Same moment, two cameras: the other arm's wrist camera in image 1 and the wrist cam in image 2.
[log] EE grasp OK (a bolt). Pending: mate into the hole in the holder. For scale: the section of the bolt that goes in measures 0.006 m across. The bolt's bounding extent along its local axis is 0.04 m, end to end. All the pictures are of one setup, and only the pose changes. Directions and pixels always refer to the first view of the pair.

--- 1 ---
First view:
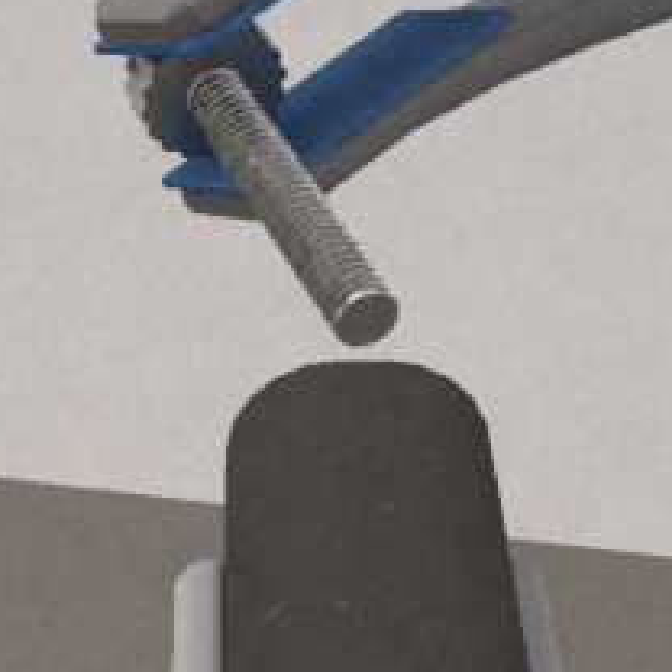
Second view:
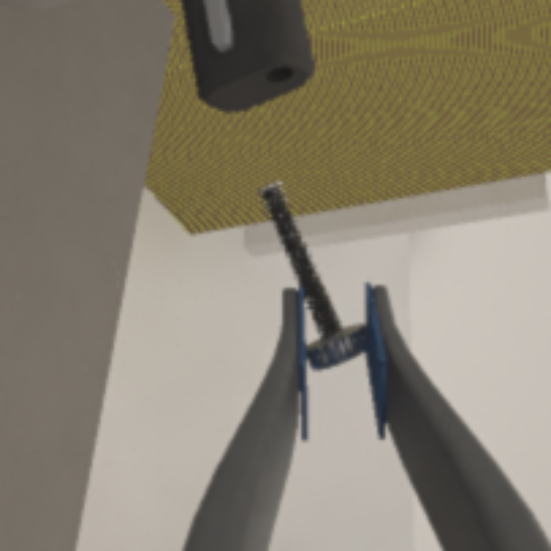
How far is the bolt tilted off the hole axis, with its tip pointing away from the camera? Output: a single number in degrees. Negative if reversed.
8
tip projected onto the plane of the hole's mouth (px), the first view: (388, 510)
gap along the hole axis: 24 mm

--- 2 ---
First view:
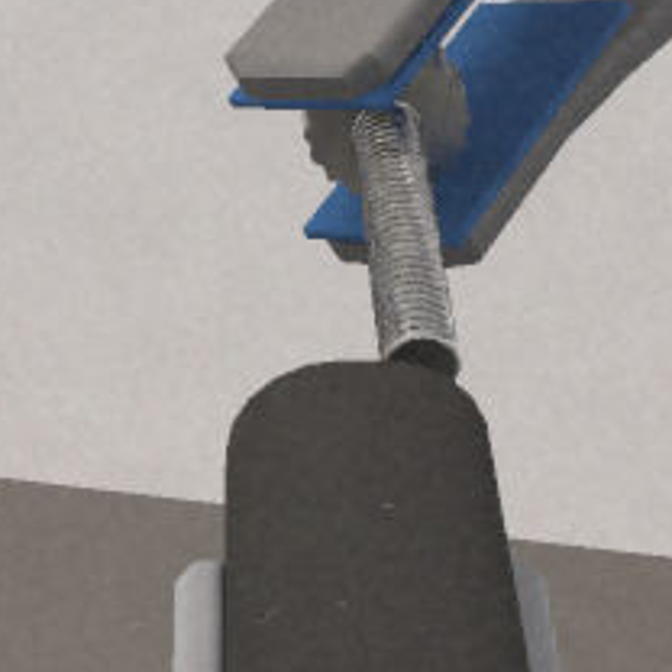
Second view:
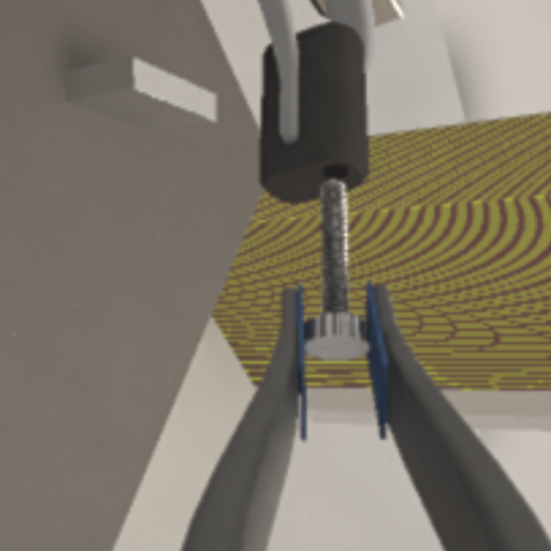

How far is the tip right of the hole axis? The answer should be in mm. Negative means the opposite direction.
3

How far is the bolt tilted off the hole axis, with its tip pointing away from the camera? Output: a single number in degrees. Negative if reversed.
0
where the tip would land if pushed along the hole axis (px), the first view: (427, 417)
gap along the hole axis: 6 mm

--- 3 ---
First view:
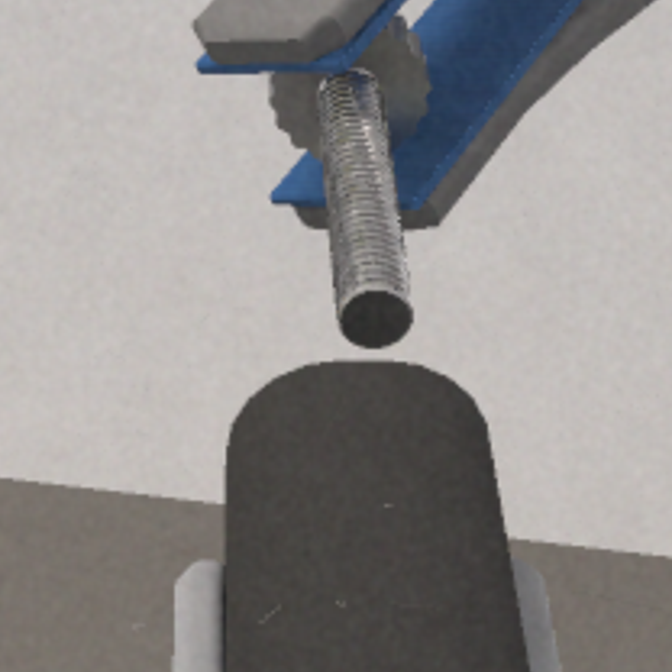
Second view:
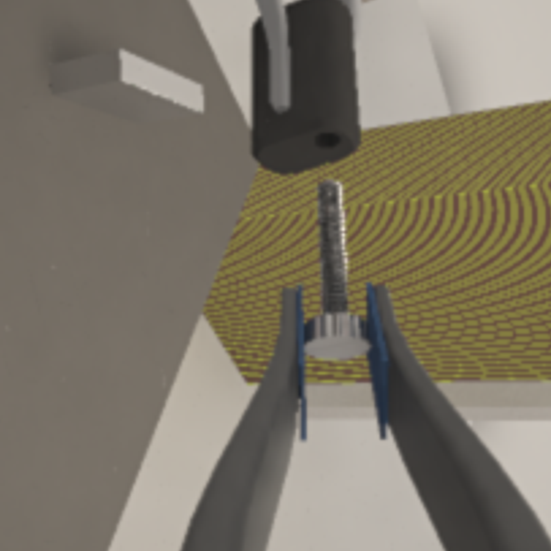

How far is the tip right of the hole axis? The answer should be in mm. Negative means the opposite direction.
0

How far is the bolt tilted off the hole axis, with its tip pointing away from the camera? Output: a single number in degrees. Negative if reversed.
0
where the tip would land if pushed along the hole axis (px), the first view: (387, 424)
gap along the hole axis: 13 mm

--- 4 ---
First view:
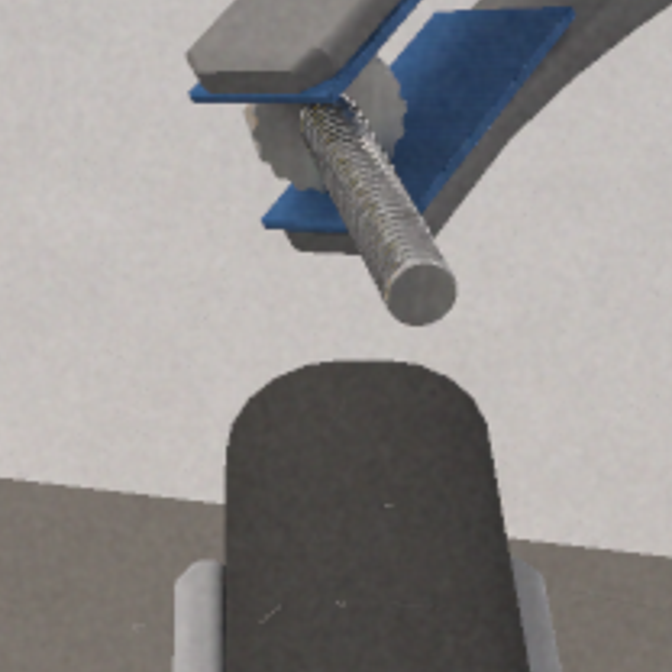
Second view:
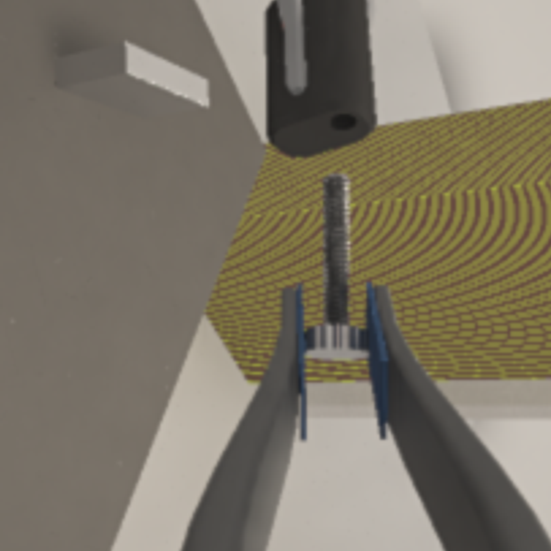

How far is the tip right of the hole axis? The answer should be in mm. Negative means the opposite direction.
4

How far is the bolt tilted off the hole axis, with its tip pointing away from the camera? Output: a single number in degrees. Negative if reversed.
-5
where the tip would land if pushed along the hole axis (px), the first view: (442, 434)
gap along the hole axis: 18 mm

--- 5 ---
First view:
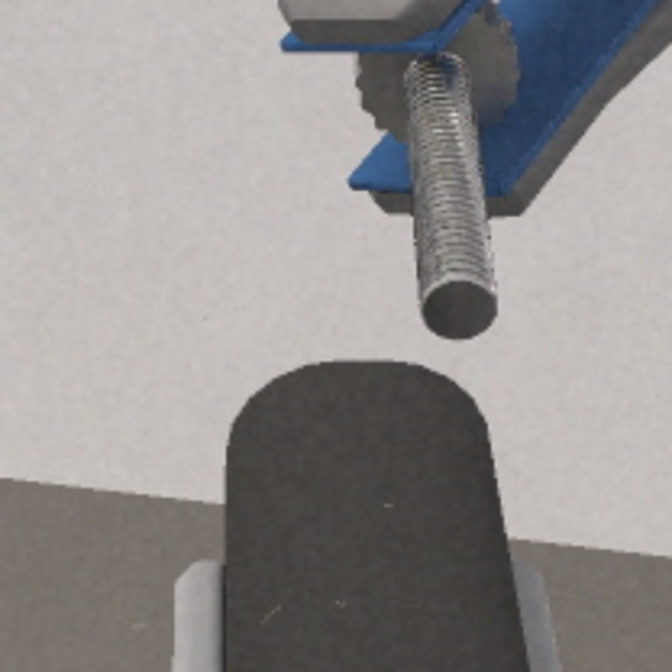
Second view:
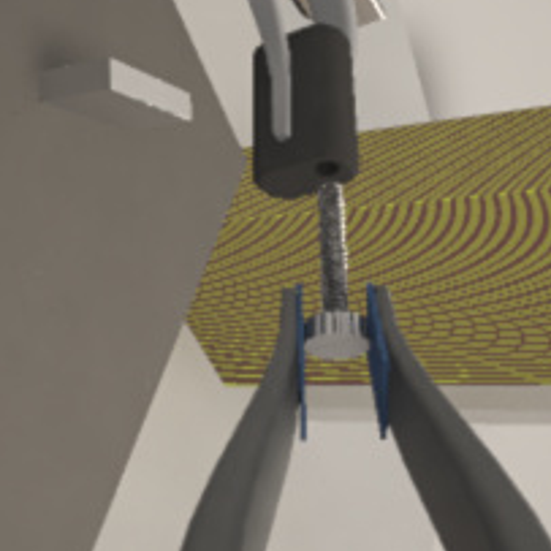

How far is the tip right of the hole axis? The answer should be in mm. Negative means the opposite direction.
6

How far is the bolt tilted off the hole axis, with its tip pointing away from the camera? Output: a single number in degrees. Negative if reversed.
0
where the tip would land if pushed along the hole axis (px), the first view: (472, 390)
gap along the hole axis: 10 mm
